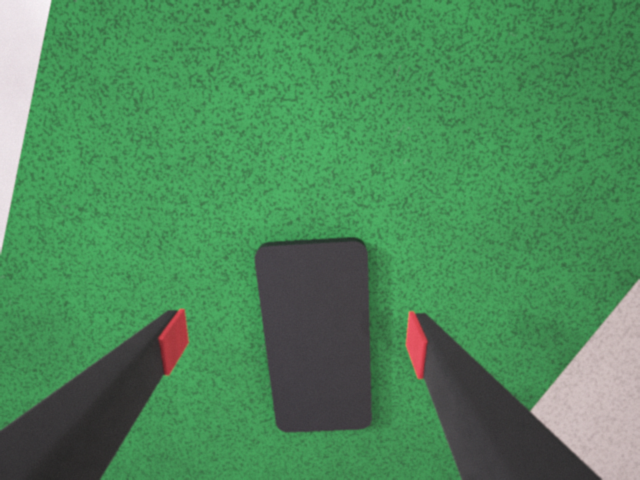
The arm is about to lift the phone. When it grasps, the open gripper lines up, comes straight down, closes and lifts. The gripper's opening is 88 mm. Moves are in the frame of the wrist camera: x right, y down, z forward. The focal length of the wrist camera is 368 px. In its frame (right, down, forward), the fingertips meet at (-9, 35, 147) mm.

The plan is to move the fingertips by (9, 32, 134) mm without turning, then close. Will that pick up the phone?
Yes.
